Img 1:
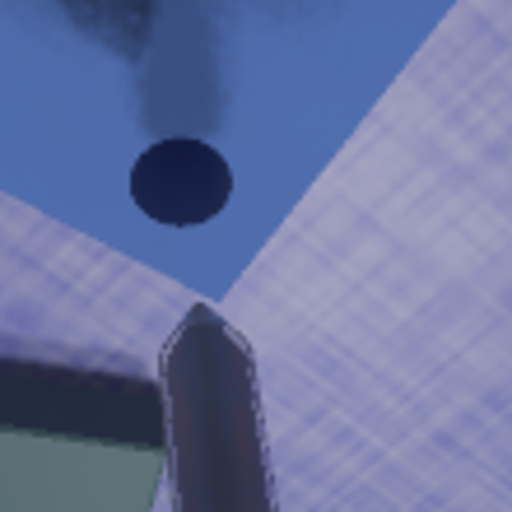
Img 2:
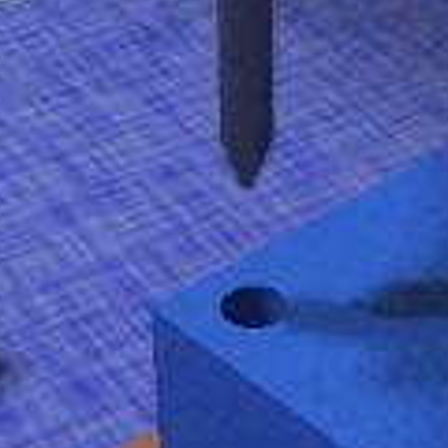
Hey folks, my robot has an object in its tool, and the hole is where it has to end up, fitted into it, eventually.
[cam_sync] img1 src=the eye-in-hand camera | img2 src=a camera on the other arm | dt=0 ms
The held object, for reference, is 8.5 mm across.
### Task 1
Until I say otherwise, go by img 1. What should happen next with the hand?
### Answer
Move the object 0.8 mm towards the camera. Then push it straight in.
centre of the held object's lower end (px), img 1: (200, 312)
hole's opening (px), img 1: (181, 183)
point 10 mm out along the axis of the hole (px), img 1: (187, 236)
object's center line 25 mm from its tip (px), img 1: (222, 488)
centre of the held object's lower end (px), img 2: (247, 187)
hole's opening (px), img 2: (254, 306)
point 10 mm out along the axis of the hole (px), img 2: (253, 253)
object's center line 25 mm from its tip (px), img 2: (245, 33)
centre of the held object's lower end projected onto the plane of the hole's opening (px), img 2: (248, 307)
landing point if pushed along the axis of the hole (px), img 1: (184, 190)
